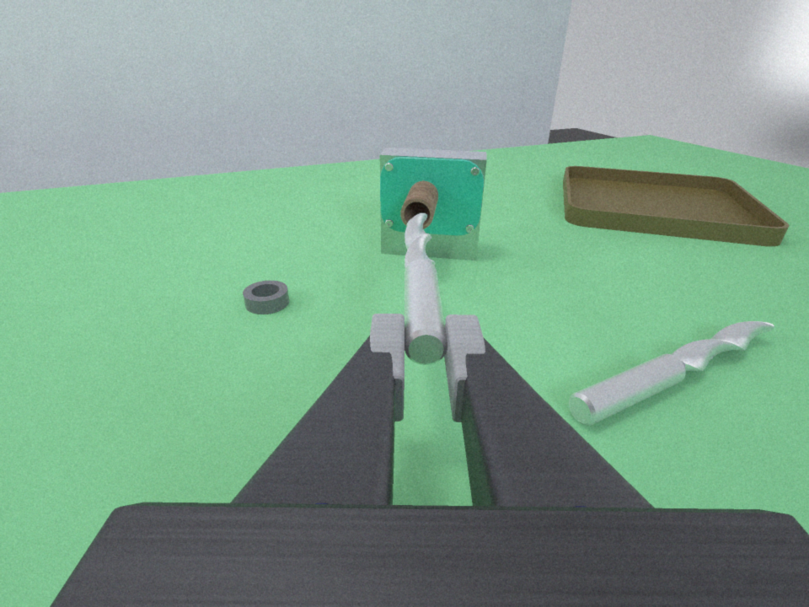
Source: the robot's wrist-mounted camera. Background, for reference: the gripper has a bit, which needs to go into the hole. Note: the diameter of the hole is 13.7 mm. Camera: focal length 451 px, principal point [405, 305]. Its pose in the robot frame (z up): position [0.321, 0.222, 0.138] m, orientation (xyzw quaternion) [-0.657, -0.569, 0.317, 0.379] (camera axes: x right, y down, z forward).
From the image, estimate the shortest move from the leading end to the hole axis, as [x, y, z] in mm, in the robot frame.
[-0.3, -0.9, 0.5]

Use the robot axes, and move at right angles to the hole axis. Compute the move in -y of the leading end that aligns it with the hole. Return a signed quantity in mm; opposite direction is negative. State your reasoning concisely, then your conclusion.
Move right ≈ -1.0 mm, along [0.28, 0.92, -0.29]
Move away from the camera ≈ -0.3 mm, along [-0.08, -0.28, -0.96]
y: -1.0 × 0.92 + -0.3 × -0.28 = -0.8 mm
Answer: 0.8

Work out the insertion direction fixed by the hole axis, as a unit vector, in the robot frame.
[-0.96, 0.29, 0.00]

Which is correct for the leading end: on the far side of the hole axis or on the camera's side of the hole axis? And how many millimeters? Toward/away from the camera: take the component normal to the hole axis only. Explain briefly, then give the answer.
Leading end at [416, 221], hole at [416, 214]
Gap along the axis ≈ 8.1 mm
Pushed straight in, it lands at [418, 215]
Its miss has a component of 0.5 px away from the camera
Scale that way ≈ 1.85 px/mm
Offset = 0.5 / 1.85 = 0.3 mm
Answer: far side, 0.3 mm

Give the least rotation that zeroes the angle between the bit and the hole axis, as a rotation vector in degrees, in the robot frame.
[1, 2, -8]

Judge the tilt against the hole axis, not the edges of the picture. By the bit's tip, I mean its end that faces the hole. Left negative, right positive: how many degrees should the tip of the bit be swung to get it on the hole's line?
7°

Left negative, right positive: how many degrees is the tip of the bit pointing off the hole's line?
-7°

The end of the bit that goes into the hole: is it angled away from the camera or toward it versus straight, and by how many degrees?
Away from the camera, 5°

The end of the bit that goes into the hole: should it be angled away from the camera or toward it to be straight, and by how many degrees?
Toward the camera, 5°

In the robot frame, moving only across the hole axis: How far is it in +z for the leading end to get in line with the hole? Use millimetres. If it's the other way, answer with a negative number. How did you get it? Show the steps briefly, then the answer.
Move right ≈ -1.0 mm, along [0.28, 0.92, -0.29]
Move away from the camera ≈ -0.3 mm, along [-0.08, -0.28, -0.96]
z: -1.0 × -0.29 + -0.3 × -0.96 = 0.6 mm
Answer: 0.6
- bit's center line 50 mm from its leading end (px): [419, 259]
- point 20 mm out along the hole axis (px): [412, 228]
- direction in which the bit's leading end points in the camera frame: [0.00, -0.47, 0.88]
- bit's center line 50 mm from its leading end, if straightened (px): [402, 263]
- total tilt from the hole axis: 8°
